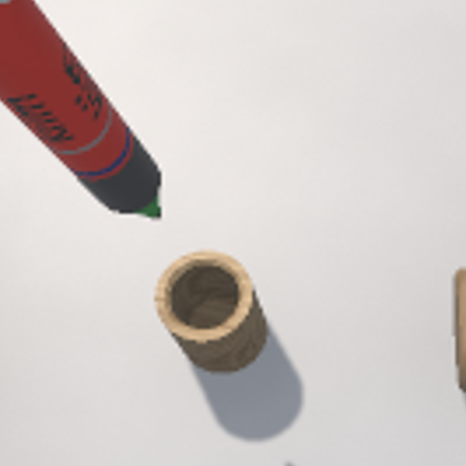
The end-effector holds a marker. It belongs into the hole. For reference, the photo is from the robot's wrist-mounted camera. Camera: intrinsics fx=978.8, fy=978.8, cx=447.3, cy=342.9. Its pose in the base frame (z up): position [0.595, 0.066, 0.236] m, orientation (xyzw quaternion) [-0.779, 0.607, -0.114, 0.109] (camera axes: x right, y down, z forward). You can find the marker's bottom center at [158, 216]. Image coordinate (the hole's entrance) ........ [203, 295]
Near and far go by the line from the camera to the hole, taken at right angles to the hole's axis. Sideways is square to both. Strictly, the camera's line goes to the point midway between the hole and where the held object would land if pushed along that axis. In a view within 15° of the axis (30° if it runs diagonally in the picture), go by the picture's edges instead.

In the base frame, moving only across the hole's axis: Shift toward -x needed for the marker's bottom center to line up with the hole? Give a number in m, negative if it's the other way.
0.0033
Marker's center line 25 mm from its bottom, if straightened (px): [122, 151]

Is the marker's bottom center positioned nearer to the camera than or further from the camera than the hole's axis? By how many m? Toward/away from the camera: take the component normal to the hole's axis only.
0.0052 m further

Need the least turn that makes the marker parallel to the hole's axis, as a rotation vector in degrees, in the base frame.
[1, 6, 0]

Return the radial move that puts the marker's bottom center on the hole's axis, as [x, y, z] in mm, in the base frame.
[-3.3, -4.1, 0.0]
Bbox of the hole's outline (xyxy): [168, 263, 238, 327]
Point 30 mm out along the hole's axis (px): [173, 238]
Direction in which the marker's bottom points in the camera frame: [0.00, 0.21, 0.98]

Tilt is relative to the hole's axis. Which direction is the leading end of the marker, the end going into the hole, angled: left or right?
right

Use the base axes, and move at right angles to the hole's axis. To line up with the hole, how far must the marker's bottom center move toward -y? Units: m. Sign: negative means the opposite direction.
0.0041

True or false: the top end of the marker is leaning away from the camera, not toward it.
False

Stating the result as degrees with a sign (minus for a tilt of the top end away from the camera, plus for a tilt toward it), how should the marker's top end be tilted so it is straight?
-4°
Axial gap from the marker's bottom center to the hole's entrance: 0.0302 m
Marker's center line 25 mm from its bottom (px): [114, 165]
